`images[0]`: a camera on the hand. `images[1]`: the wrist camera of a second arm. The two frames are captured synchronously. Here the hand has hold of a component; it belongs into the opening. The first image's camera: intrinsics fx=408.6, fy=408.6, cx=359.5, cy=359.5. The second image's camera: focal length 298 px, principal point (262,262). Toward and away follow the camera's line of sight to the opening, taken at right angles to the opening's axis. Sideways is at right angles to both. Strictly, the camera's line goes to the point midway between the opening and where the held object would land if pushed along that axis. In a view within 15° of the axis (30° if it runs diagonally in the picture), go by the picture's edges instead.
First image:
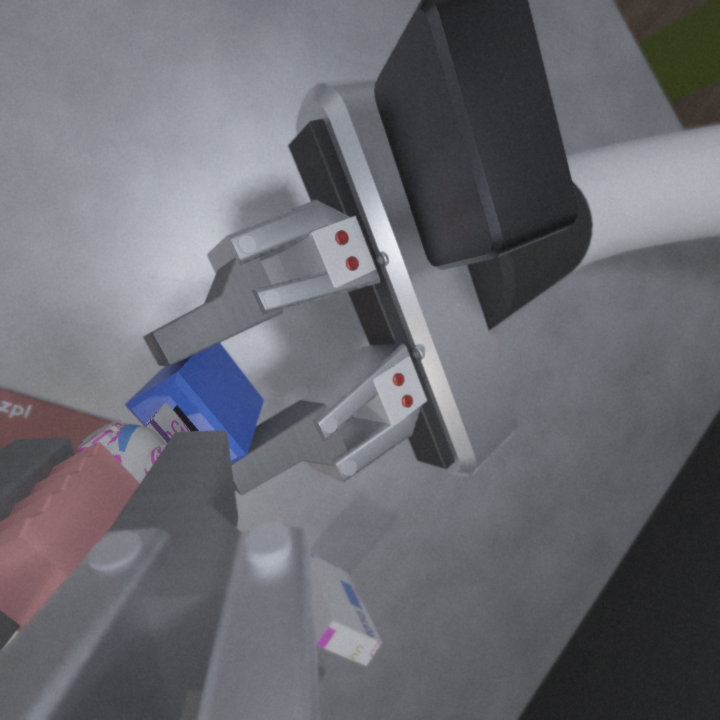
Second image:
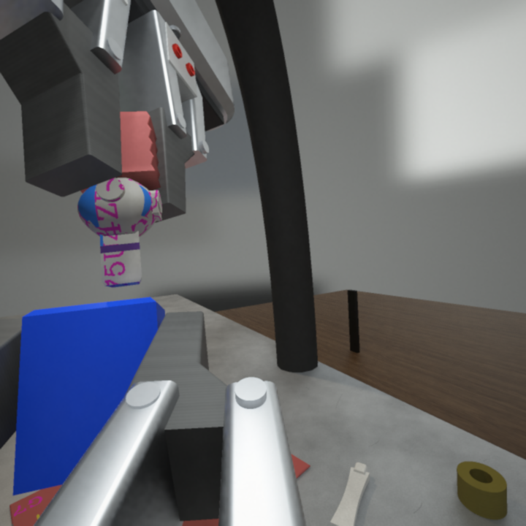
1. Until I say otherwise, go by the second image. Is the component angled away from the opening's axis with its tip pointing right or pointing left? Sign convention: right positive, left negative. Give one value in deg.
1.2
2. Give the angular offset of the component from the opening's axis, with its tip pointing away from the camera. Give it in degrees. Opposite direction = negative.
0.2
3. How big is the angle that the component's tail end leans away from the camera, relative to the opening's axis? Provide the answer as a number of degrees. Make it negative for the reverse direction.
-0.2
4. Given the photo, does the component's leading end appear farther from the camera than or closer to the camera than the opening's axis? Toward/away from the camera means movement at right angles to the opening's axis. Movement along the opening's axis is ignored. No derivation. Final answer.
closer
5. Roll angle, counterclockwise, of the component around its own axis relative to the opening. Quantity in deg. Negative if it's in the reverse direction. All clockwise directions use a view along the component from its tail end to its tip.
-1.6
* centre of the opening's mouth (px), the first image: (183,426)
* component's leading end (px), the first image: (173,420)
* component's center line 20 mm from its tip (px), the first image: (137,473)
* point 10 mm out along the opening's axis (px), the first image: (168,448)
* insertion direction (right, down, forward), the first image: [-0.09, -0.33, 0.94]
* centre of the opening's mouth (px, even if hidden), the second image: (110,305)
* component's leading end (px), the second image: (124,284)
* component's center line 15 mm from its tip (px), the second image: (121,228)
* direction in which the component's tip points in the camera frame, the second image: [0.16, 0.96, -0.24]
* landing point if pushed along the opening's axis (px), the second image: (124,302)
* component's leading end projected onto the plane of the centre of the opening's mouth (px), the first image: (179,411)
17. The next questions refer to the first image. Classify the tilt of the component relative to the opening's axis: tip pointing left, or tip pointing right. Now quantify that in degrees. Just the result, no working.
1.2 degrees left
